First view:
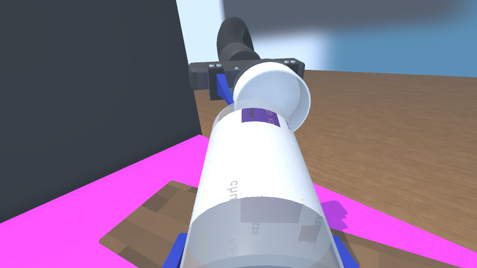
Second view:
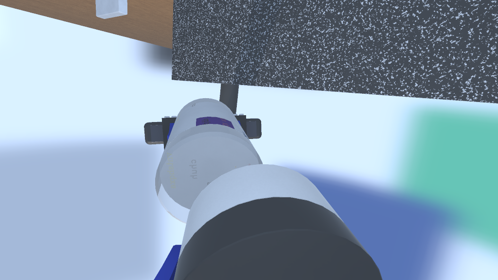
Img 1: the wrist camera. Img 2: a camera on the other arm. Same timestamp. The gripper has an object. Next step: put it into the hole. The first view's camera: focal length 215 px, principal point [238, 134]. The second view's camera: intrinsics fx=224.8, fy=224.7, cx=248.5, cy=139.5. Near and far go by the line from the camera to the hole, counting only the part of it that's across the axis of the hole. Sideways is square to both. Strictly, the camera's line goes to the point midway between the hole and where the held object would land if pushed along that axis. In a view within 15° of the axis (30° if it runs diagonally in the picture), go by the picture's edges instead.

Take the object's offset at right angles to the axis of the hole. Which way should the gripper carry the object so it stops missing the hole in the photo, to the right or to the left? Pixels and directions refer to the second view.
It should carry it to the right.
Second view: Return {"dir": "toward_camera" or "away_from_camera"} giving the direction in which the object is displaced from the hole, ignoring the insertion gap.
{"dir": "toward_camera"}
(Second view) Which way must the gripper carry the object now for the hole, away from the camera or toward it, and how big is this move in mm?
Away from the camera, 11.3 mm.
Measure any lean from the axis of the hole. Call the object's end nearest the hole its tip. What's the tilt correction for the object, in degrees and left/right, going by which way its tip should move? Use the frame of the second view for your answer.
5° left
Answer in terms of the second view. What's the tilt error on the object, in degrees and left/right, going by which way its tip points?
5° right
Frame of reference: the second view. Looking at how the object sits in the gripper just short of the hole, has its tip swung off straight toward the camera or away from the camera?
Its tip has swung 2° away from the camera.
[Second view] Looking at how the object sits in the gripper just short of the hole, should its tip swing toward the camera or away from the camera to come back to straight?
Its tip should swing 2° toward the camera.
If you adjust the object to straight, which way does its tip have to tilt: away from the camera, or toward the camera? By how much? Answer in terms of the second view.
Toward the camera, 2 degrees
